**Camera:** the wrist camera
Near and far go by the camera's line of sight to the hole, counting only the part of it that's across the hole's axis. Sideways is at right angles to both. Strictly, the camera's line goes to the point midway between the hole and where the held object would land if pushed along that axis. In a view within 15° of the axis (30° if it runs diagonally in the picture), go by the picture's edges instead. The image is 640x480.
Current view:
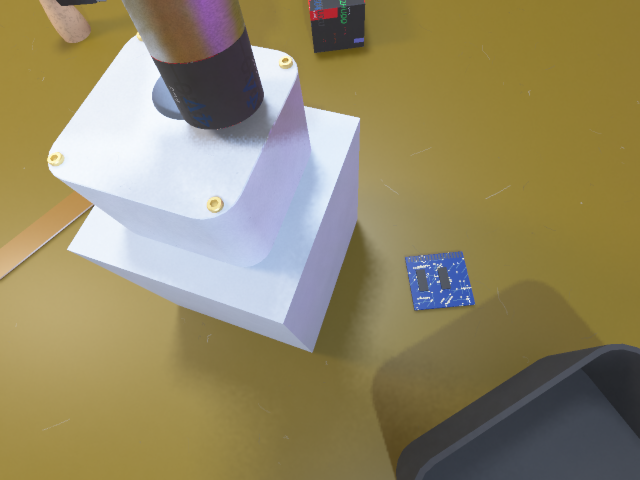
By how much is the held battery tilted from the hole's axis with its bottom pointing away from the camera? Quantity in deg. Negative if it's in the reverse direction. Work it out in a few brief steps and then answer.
If it were straight, the held battery would be seen about 47° from end-on
It's seen about 57° from end-on
Its top leans 57 - 47 = 10° away from the camera, so its bottom points towards the camera
Answer: -10
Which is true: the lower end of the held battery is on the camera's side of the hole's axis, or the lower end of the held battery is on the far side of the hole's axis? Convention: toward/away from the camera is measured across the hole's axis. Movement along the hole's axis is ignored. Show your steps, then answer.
Bottom at (223, 102), hole at (191, 88)
Gap along the axis ≈ 3.7 mm
Pushed straight in, it lands at (226, 110)
Its miss has a component of 34.9 px towards the camera
Scale that way ≈ 2.29 px/mm
Offset = 34.9 / 2.29 = 15.2 mm
Answer: Camera's side
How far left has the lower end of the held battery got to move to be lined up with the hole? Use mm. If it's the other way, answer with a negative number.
+7.1
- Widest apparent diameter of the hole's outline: 81 px
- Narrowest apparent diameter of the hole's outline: 58 px
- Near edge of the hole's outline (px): (204, 115)
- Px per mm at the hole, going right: 3.0
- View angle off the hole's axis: 50°
